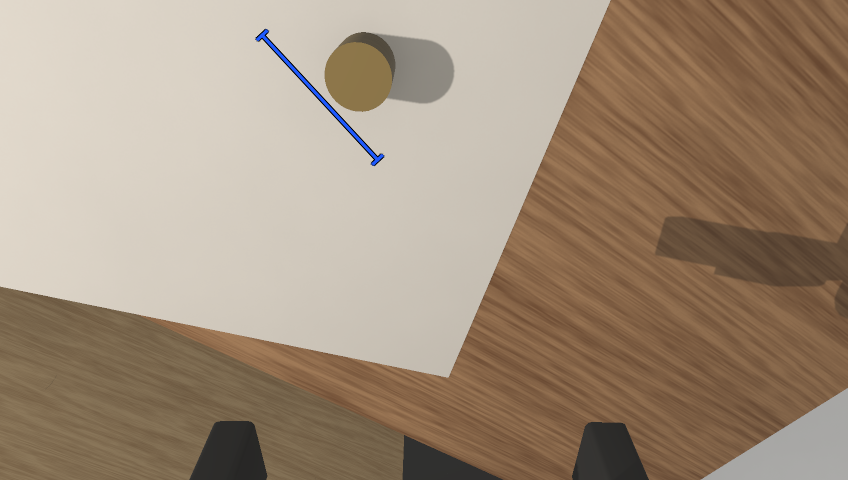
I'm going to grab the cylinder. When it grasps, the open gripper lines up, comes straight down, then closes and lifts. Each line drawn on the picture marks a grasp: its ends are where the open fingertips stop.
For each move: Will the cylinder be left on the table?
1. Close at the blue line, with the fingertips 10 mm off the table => Yes
